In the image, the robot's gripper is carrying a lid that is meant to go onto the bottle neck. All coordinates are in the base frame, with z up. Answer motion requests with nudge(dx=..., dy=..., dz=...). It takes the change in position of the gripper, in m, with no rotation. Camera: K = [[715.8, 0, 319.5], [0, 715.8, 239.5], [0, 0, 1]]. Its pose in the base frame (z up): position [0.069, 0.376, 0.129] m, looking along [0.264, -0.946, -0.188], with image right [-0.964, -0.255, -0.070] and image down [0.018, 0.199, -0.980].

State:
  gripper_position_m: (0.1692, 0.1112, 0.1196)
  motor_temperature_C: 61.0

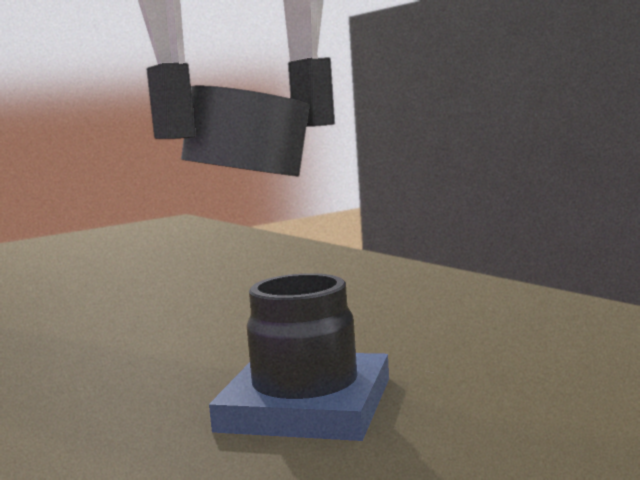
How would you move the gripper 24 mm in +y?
nudge(dx=0.0000, dy=0.0240, dz=0.0000)
